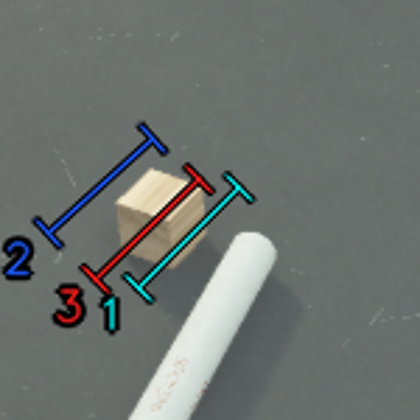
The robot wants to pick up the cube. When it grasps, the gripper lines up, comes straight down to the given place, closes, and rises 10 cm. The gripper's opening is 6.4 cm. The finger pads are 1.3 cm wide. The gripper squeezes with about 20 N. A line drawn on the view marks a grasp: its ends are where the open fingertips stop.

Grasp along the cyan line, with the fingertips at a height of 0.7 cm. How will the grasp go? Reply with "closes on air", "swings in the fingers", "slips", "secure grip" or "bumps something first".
secure grip
